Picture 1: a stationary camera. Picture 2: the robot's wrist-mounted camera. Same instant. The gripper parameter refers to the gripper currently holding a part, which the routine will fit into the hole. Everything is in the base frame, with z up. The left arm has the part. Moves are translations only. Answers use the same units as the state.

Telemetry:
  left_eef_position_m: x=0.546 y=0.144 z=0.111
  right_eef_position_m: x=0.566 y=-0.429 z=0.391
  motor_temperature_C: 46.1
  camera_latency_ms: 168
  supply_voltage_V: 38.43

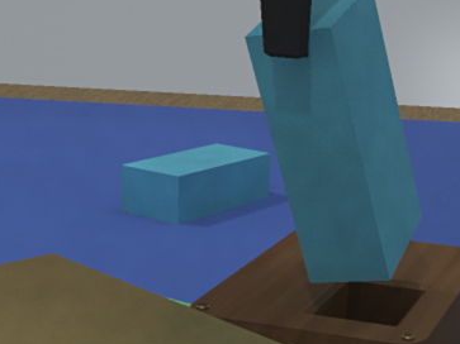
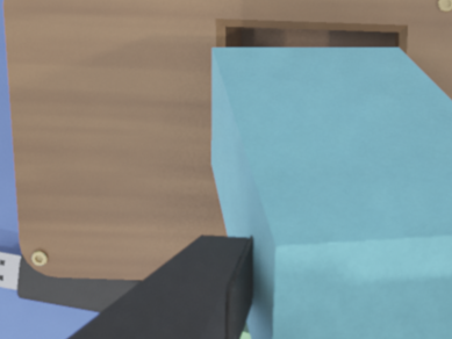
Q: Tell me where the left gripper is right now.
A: x=0.546 y=0.144 z=0.111
